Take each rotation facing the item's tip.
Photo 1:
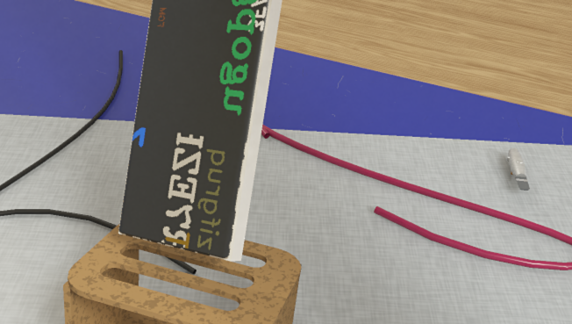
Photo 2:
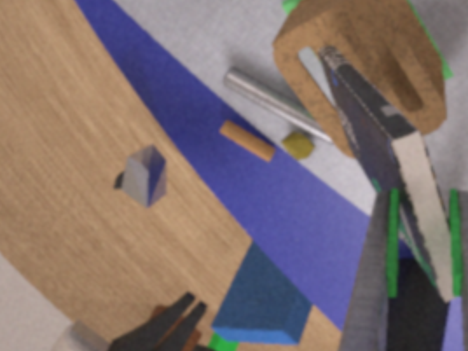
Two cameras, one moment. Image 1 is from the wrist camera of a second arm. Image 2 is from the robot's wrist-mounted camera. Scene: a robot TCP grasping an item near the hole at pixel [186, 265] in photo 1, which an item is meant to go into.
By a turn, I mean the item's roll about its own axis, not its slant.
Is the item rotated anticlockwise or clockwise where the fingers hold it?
clockwise
